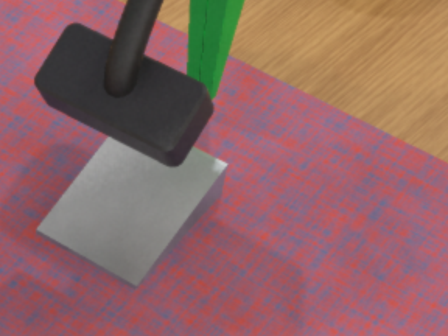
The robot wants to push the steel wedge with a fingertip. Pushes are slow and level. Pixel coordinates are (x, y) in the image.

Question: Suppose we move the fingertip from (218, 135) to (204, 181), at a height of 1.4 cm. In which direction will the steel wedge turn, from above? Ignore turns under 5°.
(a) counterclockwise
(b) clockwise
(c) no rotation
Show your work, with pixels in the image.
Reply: In the image, it goes mostly down.
The center of mass is at (142, 191). Projected to the push's height, it's at (143, 182).
The push's line passes right of the center of mass.
Pushing down, right of the center of mass, turns it clockwise.
Answer: b
